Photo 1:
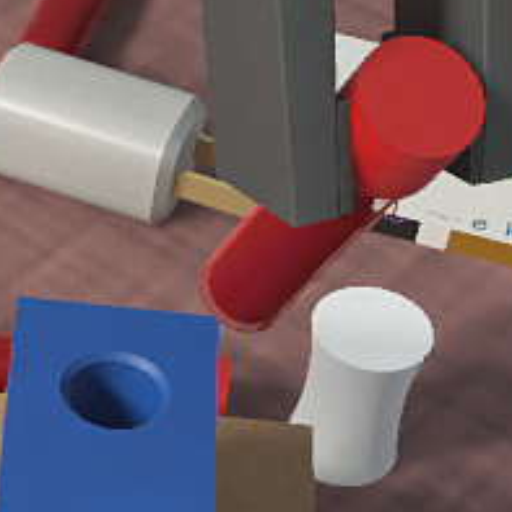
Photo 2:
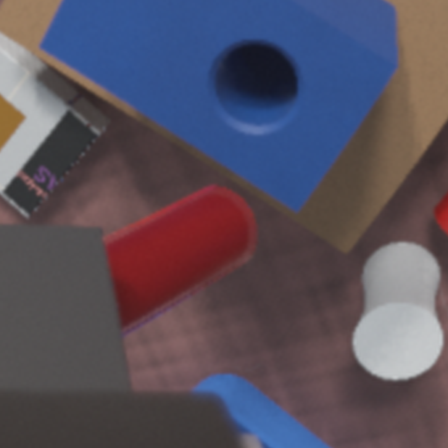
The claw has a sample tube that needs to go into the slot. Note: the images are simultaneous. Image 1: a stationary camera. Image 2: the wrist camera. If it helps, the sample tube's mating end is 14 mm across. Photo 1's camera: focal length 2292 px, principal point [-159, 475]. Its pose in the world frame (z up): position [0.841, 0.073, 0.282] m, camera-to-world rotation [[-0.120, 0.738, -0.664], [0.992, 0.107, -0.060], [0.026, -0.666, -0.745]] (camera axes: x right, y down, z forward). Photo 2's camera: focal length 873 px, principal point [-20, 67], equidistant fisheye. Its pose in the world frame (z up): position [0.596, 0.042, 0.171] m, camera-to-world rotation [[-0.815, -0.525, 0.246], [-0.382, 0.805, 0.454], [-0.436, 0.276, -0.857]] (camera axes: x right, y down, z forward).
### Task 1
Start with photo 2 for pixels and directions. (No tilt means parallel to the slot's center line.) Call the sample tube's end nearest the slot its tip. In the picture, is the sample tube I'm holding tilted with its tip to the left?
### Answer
No
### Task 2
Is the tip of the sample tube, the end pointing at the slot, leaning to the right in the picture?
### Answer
Yes
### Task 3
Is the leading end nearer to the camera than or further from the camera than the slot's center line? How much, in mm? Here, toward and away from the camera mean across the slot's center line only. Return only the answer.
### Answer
17.9 mm further
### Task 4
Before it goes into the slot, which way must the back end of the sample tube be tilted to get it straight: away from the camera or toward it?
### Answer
The back end must be tilted 9° toward the camera.
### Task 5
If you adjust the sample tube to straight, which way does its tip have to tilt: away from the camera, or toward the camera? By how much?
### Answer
Away from the camera, 9 degrees
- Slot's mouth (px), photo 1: [115, 389]
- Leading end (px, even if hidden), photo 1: [242, 291]
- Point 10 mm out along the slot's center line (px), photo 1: [123, 344]
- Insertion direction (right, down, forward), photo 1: [-0.03, 0.67, 0.75]
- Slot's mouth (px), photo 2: [255, 87]
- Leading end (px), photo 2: [225, 224]
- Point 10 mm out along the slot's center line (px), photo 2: [246, 105]
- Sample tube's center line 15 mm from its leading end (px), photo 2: [167, 257]
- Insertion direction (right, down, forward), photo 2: [0.44, -0.28, 0.86]
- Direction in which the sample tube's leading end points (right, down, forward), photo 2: [0.78, -0.21, 0.59]
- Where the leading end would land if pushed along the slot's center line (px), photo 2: [242, 185]
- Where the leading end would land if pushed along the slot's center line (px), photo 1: [226, 366]
